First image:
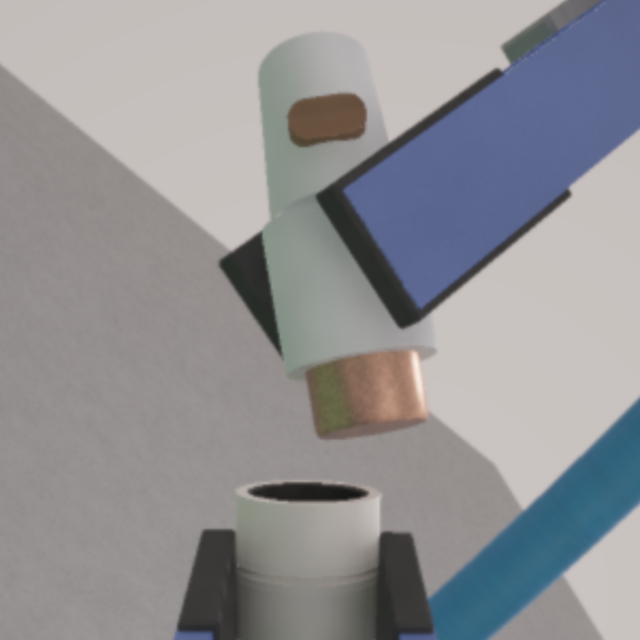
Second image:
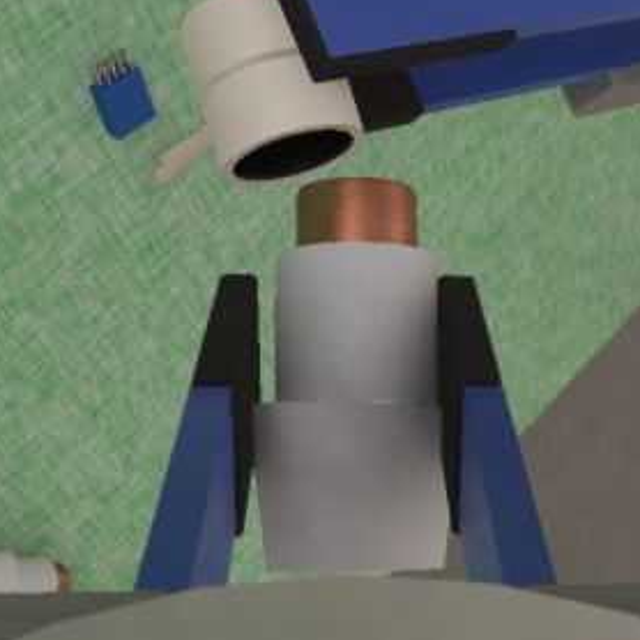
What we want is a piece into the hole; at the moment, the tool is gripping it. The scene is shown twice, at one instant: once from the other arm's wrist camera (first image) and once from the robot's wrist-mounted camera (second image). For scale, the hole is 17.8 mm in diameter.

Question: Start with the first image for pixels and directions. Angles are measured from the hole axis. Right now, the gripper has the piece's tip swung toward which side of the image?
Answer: Right
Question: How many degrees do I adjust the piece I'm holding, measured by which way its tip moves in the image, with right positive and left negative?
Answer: -11°
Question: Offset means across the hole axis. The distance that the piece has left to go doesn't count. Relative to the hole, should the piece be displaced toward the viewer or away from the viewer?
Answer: Away from the viewer
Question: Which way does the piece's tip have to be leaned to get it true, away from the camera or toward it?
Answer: Away
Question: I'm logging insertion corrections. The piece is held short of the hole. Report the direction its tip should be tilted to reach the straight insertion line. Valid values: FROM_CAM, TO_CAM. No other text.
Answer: FROM_CAM
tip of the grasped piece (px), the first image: x=373, y=429
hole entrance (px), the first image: x=308, y=491
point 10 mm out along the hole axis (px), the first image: x=308, y=426
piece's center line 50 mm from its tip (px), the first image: x=317, y=96
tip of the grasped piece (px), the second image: x=357, y=191
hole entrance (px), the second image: x=293, y=155
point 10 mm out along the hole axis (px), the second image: x=312, y=218
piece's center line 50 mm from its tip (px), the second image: x=357, y=542
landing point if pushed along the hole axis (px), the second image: x=337, y=127
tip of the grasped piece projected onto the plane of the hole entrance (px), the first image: x=371, y=495
